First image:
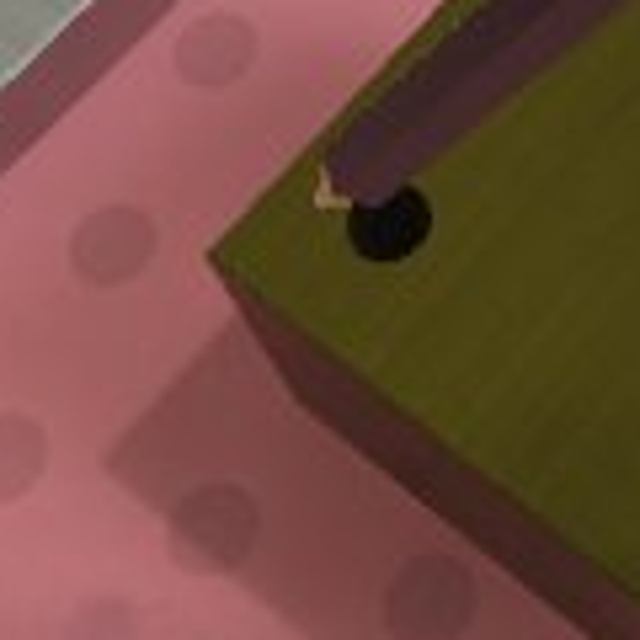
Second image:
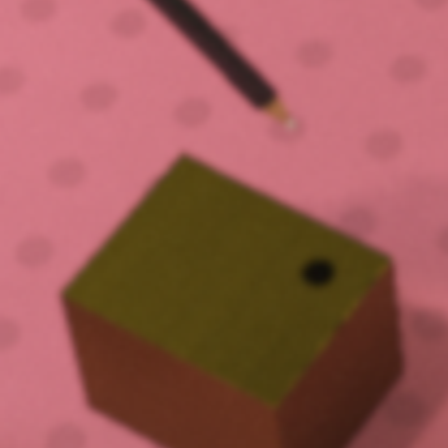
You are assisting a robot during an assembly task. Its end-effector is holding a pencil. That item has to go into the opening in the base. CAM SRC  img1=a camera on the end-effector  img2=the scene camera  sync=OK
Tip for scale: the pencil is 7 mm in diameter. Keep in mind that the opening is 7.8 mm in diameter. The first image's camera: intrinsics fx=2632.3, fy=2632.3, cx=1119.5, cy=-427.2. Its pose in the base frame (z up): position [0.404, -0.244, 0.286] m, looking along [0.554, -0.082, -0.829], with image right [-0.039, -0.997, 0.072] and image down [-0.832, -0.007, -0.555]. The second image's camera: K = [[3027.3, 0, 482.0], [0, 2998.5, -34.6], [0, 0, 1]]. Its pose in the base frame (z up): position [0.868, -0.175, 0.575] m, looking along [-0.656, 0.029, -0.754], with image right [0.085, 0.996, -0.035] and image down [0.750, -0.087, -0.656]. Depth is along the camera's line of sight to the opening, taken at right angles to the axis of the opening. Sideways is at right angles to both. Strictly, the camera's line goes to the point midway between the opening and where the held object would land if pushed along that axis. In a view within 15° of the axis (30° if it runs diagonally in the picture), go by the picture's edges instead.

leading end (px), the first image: x=321, y=201
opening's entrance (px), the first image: x=388, y=222
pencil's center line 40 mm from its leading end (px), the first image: x=501, y=46
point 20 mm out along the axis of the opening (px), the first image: x=352, y=140
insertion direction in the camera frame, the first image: [-0.07, 0.55, 0.83]
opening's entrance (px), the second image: x=318, y=272
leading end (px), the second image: x=293, y=127
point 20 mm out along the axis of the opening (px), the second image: x=311, y=217
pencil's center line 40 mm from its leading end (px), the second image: x=185, y=16
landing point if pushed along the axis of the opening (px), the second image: x=307, y=230
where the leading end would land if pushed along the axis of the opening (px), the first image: x=393, y=345

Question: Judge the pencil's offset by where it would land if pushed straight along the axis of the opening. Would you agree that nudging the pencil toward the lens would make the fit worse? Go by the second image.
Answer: No

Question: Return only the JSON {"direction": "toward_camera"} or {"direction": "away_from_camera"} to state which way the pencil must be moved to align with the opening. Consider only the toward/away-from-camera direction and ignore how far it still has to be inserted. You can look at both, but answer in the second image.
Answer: {"direction": "toward_camera"}

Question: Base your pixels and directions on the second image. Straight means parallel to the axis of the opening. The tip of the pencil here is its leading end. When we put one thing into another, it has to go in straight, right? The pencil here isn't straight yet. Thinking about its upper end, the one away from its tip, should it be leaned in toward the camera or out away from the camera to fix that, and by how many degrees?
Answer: In toward the camera, 6 degrees.

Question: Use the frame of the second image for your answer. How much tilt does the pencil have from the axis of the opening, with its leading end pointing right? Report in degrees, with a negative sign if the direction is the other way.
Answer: 27

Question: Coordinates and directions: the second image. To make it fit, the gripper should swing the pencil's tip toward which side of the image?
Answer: Left
